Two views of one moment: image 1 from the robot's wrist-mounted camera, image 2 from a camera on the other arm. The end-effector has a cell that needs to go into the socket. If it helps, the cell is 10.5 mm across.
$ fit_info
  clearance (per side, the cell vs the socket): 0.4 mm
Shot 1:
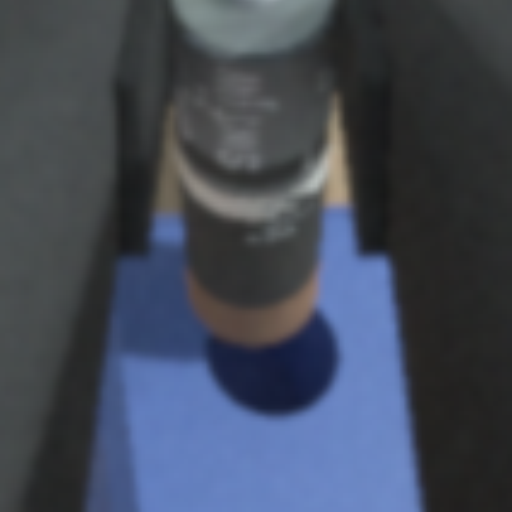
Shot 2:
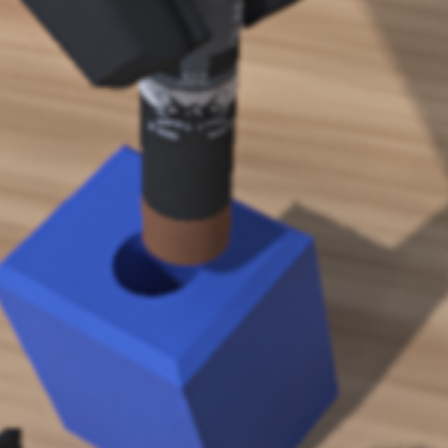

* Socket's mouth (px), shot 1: [272, 352]
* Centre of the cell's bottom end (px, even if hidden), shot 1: [253, 286]
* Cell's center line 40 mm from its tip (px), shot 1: [253, 21]
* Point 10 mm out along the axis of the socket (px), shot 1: [300, 313]
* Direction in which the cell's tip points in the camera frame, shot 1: [0.00, 0.63, 0.77]
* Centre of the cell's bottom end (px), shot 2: [186, 236]
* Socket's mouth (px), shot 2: [157, 260]
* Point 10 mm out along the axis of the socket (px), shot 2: [140, 209]
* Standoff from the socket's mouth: 5.2 mm
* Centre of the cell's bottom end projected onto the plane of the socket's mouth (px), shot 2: [194, 262]
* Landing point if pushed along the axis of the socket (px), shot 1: [240, 307]

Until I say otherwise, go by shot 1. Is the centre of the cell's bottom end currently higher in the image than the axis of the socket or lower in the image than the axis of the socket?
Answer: Higher

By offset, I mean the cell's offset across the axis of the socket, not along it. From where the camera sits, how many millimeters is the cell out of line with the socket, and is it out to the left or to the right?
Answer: 2.7 mm, to the left

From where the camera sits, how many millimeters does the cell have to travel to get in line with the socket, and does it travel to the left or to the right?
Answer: 2.7 mm, to the right

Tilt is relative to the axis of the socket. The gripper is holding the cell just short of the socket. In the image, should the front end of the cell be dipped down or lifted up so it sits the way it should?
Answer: up

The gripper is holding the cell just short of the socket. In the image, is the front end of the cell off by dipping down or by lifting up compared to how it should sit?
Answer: down

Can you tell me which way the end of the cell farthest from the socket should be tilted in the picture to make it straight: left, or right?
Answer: Right

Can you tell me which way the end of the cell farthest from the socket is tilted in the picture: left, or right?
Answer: Left

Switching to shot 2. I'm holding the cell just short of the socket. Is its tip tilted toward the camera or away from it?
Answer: Toward the camera.

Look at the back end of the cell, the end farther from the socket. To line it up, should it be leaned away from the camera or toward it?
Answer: Toward it
